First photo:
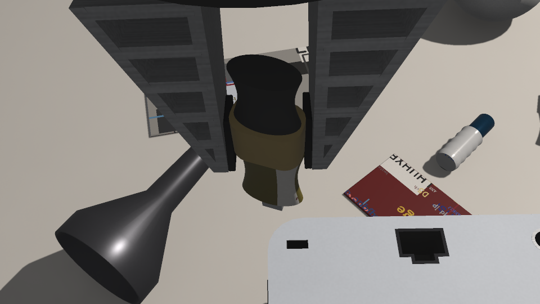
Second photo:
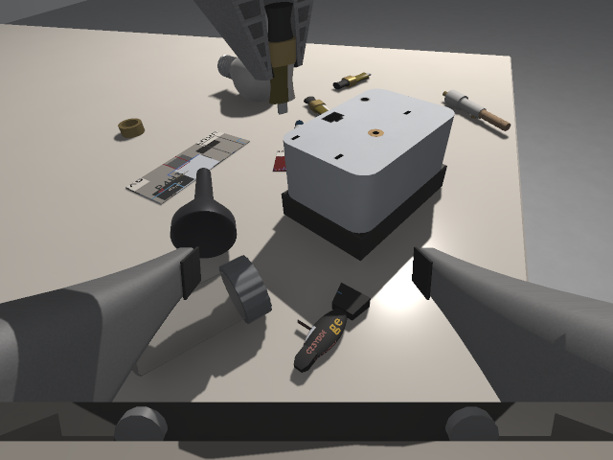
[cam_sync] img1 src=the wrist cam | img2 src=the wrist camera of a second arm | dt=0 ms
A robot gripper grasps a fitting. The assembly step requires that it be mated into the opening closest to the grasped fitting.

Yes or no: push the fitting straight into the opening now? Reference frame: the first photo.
No. Swing the fitting's top 7.0 deg away from the camera, pivoting on its tip. Twist it 19.2 deg counterclockwise, as seen from its top. Shift the fitting 7.0 mm right and 1.5 mm toward the camera. Then slide it straight in.
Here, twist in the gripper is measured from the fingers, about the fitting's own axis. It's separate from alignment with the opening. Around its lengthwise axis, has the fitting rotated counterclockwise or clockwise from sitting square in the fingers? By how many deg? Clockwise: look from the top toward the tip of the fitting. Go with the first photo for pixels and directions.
19.2 deg clockwise
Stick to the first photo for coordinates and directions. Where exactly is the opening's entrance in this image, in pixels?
[297, 244]
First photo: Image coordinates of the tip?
[273, 205]
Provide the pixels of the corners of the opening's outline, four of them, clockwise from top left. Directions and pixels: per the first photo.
[286, 240], [307, 240], [307, 248], [287, 248]
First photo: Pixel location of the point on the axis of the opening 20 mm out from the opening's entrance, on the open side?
[299, 207]
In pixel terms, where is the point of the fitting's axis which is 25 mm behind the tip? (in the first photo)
[270, 158]
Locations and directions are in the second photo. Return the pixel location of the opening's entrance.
[295, 137]
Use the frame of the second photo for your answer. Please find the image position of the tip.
[282, 112]
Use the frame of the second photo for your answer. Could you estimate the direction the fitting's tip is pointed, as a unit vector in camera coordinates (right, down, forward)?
[-0.02, 0.65, 0.76]
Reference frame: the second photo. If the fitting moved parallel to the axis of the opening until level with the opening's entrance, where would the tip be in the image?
[285, 141]
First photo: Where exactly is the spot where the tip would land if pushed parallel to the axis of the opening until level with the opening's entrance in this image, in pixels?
[273, 239]
